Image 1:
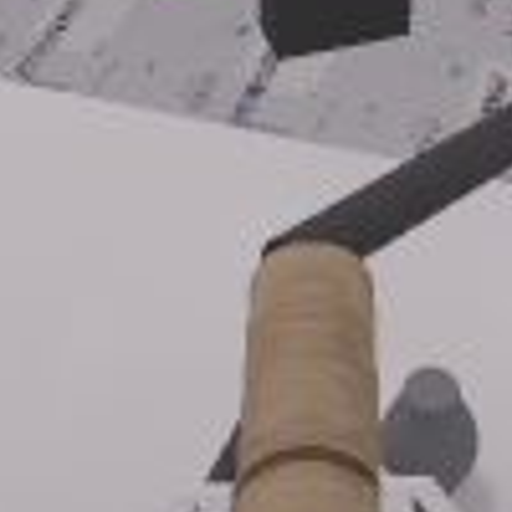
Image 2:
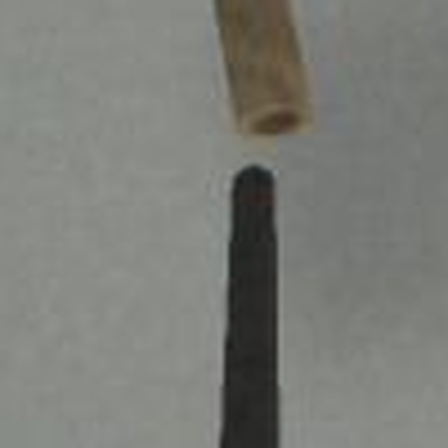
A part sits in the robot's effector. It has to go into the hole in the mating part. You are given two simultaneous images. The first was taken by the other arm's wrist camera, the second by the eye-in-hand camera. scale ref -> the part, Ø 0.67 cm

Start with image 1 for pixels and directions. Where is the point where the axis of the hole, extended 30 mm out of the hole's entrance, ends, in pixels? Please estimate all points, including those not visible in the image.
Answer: (314, 107)
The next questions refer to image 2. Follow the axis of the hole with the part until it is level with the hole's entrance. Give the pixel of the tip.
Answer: (244, 135)
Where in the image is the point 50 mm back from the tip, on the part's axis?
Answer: (250, 379)
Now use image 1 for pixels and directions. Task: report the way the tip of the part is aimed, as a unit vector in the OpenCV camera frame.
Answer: [-0.65, 0.30, -0.70]
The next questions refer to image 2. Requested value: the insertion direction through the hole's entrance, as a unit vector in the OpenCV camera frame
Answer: [-0.18, -0.95, 0.26]
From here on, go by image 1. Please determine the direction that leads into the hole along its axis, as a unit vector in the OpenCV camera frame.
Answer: [0.02, 0.54, -0.84]
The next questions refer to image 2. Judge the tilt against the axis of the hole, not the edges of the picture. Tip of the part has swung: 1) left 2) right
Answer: 2
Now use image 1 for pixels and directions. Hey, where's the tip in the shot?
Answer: (284, 269)
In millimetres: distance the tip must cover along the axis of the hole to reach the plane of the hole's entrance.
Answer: 8.3 mm
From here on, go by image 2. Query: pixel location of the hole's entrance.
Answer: (274, 123)
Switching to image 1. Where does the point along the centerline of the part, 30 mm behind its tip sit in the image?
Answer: (463, 162)
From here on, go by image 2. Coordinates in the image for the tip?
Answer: (253, 185)
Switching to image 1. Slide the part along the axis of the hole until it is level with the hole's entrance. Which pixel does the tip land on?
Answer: (282, 327)
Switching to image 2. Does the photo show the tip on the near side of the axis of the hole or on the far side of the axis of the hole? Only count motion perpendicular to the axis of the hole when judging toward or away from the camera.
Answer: far side
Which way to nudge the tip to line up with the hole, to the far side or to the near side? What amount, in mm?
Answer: near side, 2.6 mm
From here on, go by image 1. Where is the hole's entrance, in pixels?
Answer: (311, 290)
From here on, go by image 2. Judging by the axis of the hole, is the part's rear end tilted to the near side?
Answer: yes
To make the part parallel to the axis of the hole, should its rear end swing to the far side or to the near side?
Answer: far side
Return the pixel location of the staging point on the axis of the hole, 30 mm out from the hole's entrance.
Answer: (310, 310)
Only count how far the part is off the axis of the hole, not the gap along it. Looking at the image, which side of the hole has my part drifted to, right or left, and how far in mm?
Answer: Left, 4.8 mm
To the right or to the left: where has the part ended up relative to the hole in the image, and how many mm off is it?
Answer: To the left, 4.8 mm
